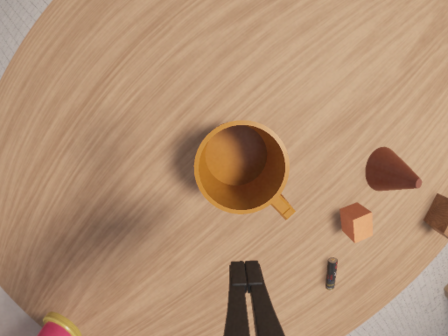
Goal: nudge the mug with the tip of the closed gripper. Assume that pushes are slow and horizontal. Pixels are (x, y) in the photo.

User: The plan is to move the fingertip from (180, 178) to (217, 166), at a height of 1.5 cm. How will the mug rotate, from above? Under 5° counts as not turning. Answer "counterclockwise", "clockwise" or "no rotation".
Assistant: no rotation
